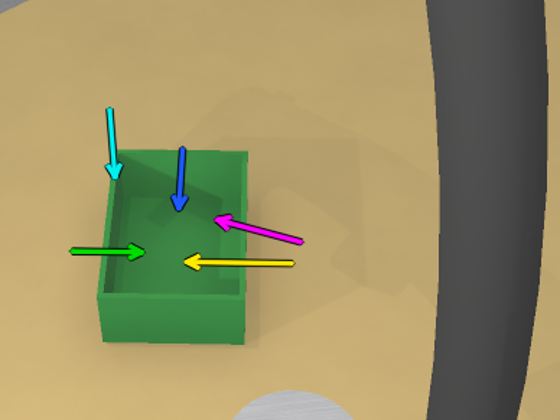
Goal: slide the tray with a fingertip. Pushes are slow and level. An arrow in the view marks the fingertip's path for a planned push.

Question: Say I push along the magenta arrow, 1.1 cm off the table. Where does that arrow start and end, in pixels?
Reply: From (300, 242) to (217, 219)

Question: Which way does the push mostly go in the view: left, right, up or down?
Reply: left

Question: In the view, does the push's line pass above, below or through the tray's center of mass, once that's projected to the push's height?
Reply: Above it

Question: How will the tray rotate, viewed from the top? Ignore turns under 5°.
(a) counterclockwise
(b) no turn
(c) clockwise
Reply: a
